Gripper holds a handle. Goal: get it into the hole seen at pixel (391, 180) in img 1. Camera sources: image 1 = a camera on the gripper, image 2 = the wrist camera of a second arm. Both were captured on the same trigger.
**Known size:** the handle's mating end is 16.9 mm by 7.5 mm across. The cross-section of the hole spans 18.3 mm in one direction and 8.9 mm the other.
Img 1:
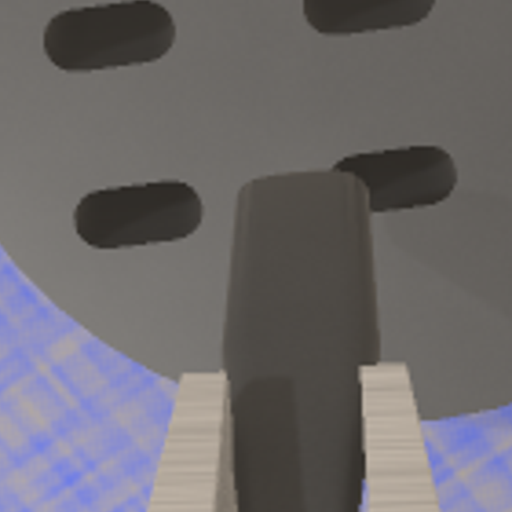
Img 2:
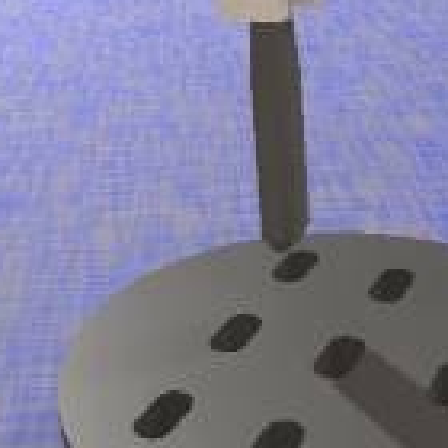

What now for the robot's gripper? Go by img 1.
Swing the handle's back end 5° right and 4° toward the camera, pivoting on its leading end. Shift the handle 11.8 mm right and 9.5 mm away from the camera. Then guide it straight in.
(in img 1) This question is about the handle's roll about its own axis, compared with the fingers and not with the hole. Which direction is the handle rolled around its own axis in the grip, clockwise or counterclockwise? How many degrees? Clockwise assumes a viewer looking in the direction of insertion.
Counterclockwise, 2°
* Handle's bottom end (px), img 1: [302, 187]
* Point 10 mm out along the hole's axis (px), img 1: [400, 206]
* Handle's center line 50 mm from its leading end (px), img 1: [299, 408]
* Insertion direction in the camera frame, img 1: [0.00, -0.22, 0.98]
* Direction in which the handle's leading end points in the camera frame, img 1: [0.07, -0.31, 0.95]
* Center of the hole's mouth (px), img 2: [236, 332]
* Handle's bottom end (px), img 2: [287, 244]
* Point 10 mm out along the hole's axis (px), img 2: [234, 296]
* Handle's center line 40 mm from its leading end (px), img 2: [275, 81]
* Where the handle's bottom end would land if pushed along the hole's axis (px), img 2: [288, 313]
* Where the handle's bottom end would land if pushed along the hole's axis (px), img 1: [293, 138]
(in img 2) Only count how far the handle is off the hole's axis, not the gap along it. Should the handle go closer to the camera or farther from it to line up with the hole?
Closer
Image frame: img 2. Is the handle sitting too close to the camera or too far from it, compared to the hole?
Too far
